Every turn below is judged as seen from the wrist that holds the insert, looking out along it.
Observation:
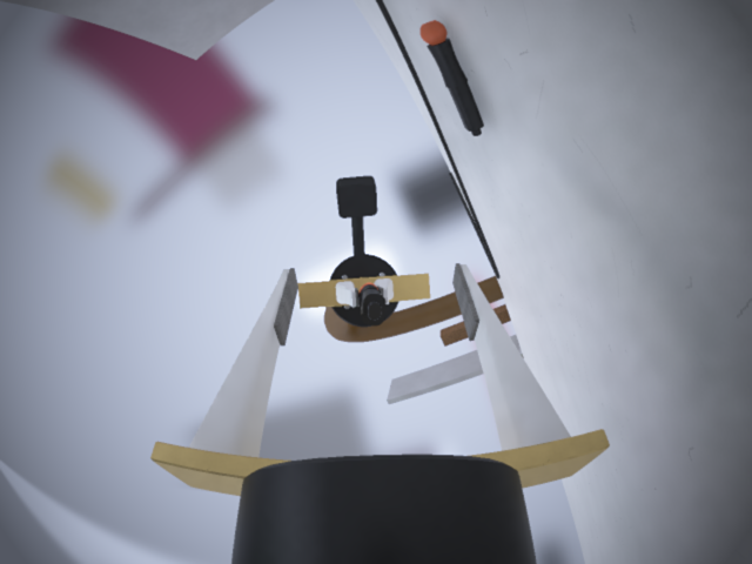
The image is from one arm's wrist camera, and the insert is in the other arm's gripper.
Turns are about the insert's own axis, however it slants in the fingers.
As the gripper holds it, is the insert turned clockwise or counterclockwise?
Counterclockwise
